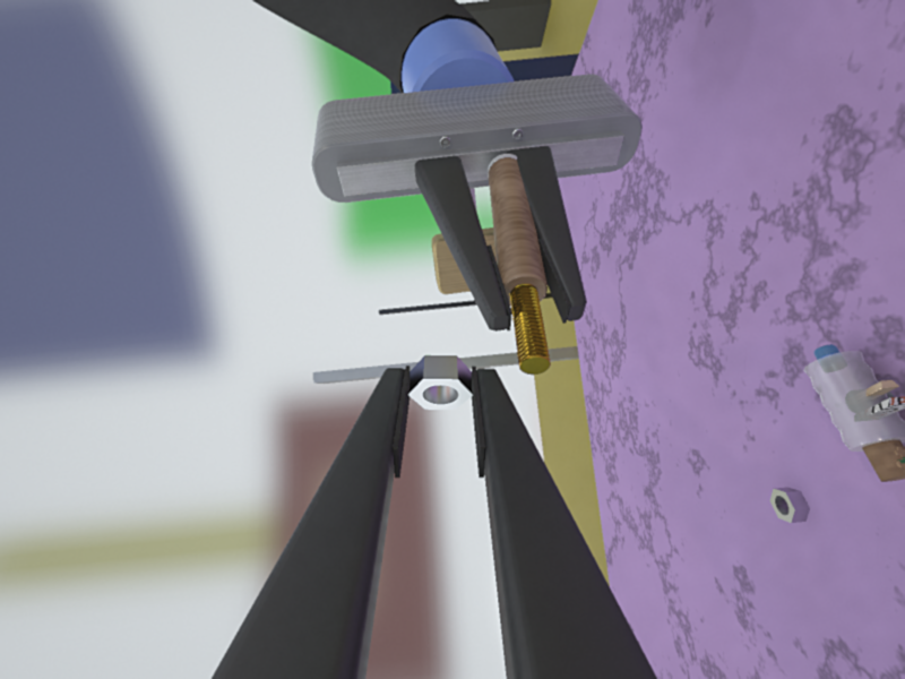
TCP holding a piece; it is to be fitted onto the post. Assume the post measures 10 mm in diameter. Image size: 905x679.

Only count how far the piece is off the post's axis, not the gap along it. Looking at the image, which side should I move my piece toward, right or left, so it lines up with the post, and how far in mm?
Right, 28.2 mm
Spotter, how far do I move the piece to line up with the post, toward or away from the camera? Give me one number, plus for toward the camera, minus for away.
-3.8 mm
